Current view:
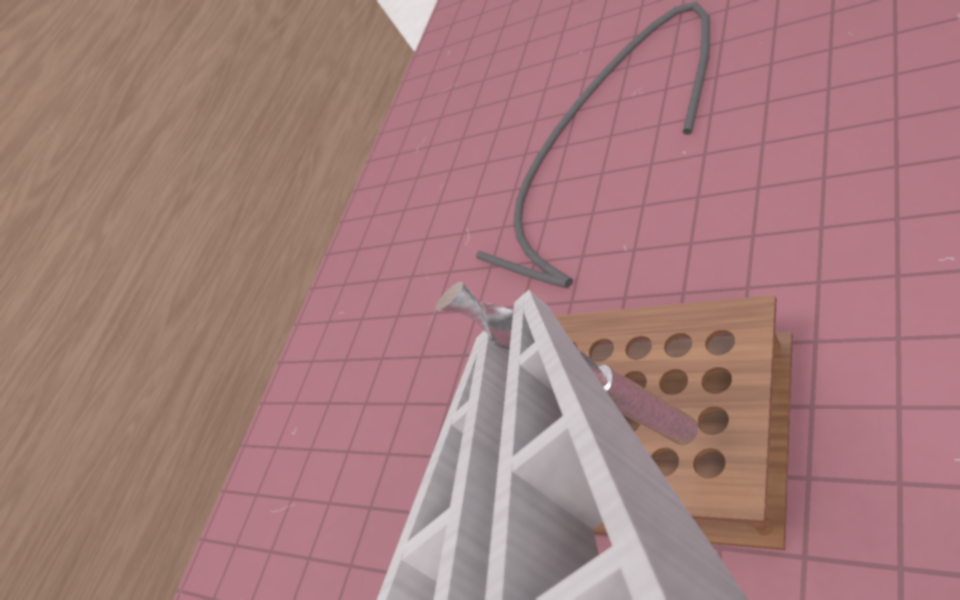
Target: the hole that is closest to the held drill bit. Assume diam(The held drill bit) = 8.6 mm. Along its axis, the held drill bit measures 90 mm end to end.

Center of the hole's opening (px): [709, 463]
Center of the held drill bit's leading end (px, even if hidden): [685, 431]
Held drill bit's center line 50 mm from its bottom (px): [570, 365]
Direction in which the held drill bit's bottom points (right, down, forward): [0.71, 0.41, 0.57]
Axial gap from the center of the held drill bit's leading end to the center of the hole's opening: 18.4 mm
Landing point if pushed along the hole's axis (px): [706, 458]
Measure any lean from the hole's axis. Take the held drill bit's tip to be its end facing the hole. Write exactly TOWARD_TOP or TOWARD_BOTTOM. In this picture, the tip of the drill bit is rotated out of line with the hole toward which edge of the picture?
TOWARD_TOP
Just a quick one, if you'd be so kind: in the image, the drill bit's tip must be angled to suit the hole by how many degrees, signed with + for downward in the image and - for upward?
+2°
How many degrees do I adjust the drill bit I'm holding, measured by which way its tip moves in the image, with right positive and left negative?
-15°
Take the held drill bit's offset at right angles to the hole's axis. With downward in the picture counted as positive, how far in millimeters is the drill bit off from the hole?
-1.7 mm
